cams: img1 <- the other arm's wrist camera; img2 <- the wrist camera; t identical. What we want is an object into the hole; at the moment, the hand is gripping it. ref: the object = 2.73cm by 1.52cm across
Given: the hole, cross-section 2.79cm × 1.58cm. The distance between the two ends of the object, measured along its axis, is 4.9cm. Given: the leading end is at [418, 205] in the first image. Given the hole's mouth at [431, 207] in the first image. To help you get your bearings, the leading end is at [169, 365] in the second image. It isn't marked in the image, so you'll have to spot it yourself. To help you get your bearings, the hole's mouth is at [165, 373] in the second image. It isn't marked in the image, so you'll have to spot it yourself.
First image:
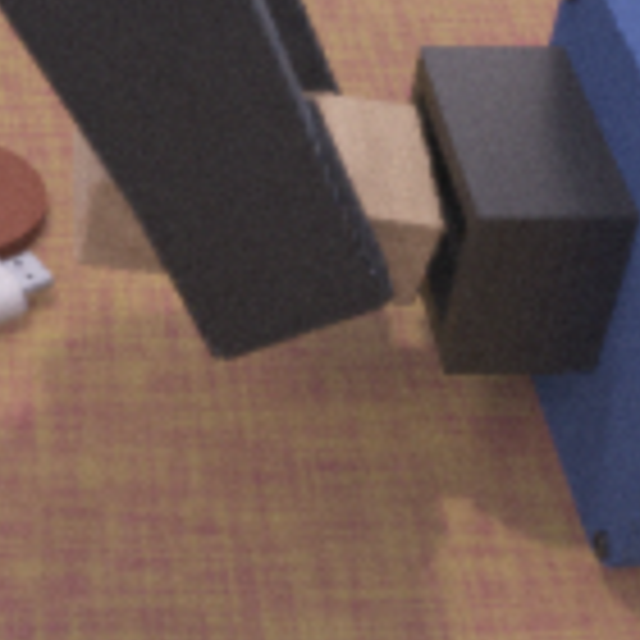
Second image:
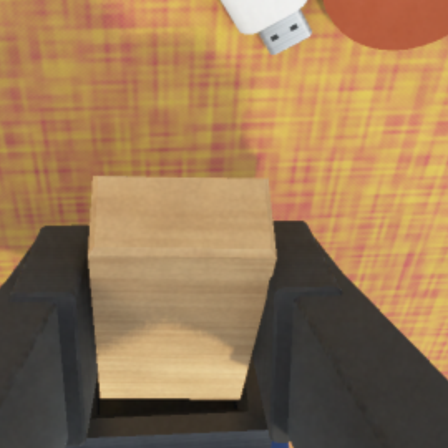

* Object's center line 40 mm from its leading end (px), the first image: [146, 168]
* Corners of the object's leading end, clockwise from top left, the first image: [419, 115], [445, 228], [416, 299], [393, 185]
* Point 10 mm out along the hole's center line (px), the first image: [363, 207]
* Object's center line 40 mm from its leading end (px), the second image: [179, 249]
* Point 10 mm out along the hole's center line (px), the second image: [164, 343]
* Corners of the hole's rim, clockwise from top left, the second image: [97, 344], [230, 339], [237, 403], [95, 409]
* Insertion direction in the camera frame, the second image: [0.02, 0.66, 0.75]
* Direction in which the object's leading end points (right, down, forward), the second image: [-0.03, 0.55, 0.83]
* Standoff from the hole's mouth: 1.7 mm
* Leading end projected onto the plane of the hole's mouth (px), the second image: [170, 370]
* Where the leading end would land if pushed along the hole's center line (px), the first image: [429, 205]
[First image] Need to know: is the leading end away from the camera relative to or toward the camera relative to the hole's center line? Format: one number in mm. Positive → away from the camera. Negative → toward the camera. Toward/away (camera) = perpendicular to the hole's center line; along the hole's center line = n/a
1.1
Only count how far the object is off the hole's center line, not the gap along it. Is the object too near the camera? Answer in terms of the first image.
No
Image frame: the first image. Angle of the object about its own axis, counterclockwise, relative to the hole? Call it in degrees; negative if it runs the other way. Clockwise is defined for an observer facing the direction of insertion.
-2
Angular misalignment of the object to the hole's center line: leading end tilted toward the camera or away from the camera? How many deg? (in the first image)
Away, 3 deg
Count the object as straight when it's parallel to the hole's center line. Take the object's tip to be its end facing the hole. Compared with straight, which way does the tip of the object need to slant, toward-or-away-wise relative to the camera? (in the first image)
Toward the camera
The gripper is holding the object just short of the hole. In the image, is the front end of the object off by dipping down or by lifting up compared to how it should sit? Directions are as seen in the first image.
down
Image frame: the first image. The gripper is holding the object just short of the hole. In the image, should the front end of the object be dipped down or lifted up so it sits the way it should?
up
